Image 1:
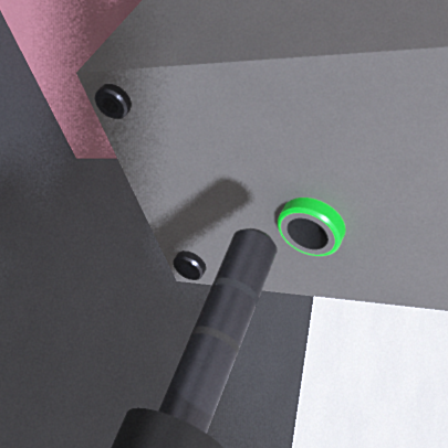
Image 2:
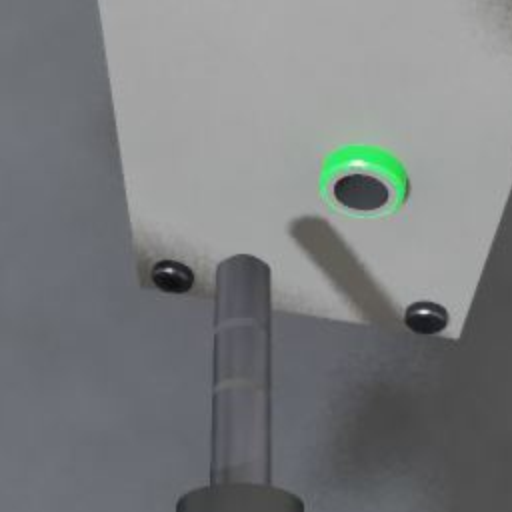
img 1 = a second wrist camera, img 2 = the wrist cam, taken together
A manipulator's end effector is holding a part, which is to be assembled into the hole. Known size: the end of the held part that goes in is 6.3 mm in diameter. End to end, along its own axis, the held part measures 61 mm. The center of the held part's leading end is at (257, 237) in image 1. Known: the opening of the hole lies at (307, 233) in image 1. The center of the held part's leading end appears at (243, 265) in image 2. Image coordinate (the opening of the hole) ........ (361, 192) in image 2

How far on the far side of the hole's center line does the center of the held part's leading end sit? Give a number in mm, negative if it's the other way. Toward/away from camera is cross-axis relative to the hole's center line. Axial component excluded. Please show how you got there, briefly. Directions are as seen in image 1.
Image 1: leading end at (257, 237), hole at (307, 233)
Image 2: leading end at (243, 265), hole at (361, 192)
Let g be the gap along the axis, d the offset away from image 1's camera, and s the offset to the right in image 1
s ≈ -6.1 mm
In image 1 it looks 3.6 mm out along the axis: 0.76 g + 0.65 d + 0.02 s = 3.6
In image 2 it looks -11.9 mm across the axis (right is positive): 0.82 d + 0.57 s = -11.9
Solving: g = 13.7 mm, d = -10.3 mm
So: -10.3

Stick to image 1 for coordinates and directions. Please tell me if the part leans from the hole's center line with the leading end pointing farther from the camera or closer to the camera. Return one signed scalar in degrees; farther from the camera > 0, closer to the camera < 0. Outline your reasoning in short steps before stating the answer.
If it were straight, the part would be seen about 51° from end-on
It's seen about 60° from end-on
Its rear end leans 60 - 51 = 9° farther from the camera, so its leading end points closer to the camera
So: -9

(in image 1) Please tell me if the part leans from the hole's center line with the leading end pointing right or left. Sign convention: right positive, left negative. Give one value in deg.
-6

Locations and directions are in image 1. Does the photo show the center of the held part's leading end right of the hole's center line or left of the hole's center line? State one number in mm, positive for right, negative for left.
-6.1
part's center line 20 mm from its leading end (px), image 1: (206, 363)
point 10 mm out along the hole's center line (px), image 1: (284, 279)
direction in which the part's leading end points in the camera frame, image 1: [0.41, -0.74, 0.53]
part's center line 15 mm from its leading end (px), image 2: (241, 380)
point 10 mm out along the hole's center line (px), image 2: (349, 260)
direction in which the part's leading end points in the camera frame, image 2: [0.01, -0.90, 0.43]
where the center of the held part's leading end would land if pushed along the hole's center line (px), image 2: (264, 172)
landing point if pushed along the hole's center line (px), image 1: (292, 175)

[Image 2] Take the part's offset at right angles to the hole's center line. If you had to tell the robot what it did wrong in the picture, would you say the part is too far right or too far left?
I'd say it's too far left.

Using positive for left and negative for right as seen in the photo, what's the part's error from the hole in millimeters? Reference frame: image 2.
+11.9 mm
